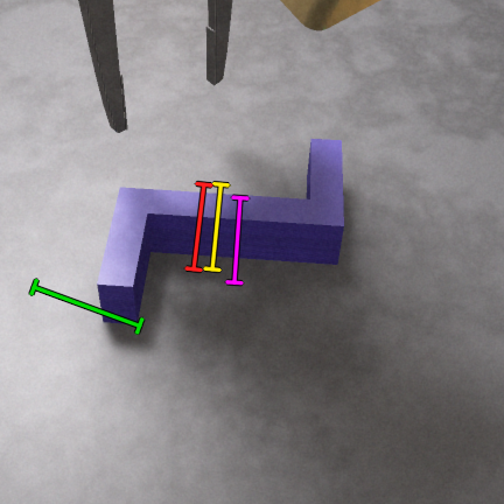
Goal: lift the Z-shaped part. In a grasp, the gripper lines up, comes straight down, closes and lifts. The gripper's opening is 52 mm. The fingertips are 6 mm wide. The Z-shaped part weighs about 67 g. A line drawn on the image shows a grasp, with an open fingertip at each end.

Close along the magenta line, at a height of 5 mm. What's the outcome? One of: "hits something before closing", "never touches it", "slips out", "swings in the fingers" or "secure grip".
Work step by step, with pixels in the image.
Open fingertips: (234, 282) and (240, 197)
Way in: clear.
The fingers overlap it by 22 mm from their tips.
Width at the pads: 14 mm
Once gripped, the pads press on it head-on.
Weight: about 67 g
Center of mass: (229, 226), 4 mm horizontally from the middle of where it's gripped
The pads can hold that.
Answer: secure grip
